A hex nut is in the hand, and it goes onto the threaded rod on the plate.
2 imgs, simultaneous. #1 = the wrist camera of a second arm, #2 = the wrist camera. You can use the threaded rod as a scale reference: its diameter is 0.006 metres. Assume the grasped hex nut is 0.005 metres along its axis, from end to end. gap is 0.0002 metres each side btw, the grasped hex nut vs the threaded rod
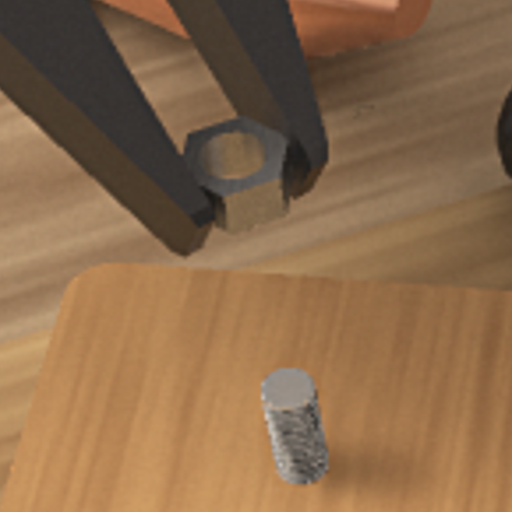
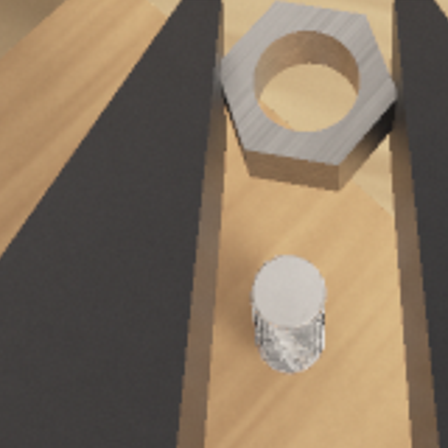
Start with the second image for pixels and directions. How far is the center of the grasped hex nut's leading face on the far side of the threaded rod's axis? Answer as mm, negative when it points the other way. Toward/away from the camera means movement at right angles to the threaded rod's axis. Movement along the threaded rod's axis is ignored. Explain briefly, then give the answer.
The second image: leading end at (308, 111), threaded rod at (288, 290)
The first image: leading end at (240, 196), threaded rod at (287, 387)
Let g be the gap along the axis, d the offset away from the second image's camera, and s the offset to the right in the second image
s ≈ 1.6 mm
In the second image it looks 10.6 mm out along the axis: 0.29 g + 0.96 d - 0.02 s = 10.6
In the first image it looks 18.5 mm out along the axis: 0.65 g - 0.69 d - 0.32 s = 18.5
Solving: g = 31.0 mm, d = 1.7 mm
So: 1.7
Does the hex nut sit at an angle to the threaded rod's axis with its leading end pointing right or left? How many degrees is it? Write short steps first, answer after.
Leading end at (308, 111)
10 mm back along its center line: (303, 47)
If it were straight, that would be at (309, 42)
The difference has a component of 5.4 px left
At about 17.52 px/mm, that's 5.4 / 17.52 = 0.3 mm
Its rear end leans asin(0.3 / 10) = 2° that way, so its leading end points right
So: Right, 2°
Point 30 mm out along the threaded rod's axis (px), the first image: (246, 185)
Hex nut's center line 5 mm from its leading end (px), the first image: (233, 156)
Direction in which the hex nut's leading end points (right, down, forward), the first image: [0.01, 0.55, 0.83]
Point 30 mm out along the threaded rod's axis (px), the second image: (283, 143)
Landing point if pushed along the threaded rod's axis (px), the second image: (308, 268)
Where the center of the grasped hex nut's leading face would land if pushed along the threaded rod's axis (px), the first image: (283, 404)
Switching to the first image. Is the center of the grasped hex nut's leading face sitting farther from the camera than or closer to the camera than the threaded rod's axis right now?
Closer
